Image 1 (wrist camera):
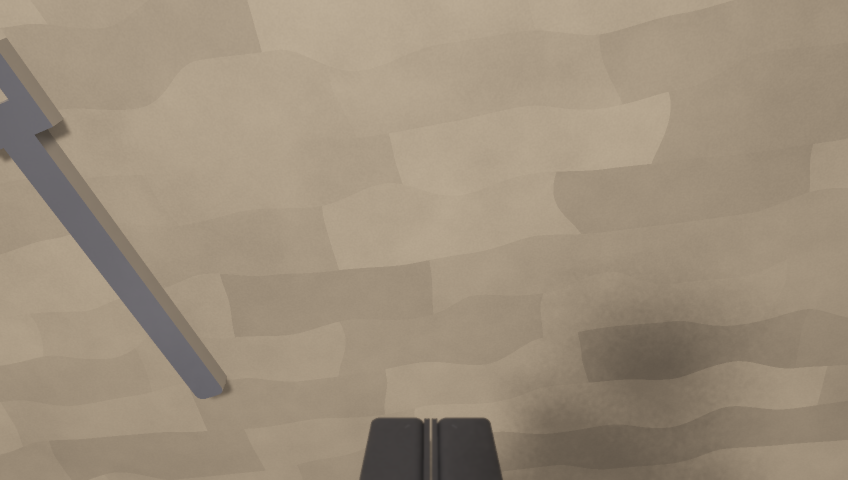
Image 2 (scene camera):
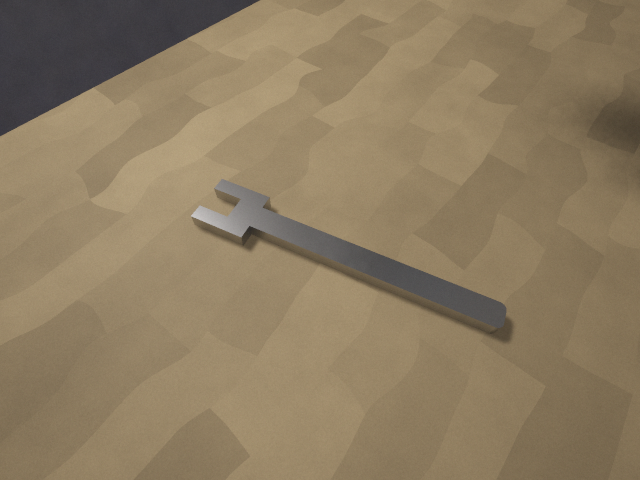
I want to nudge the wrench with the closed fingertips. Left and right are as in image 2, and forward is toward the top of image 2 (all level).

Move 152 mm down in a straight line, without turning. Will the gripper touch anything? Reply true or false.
true
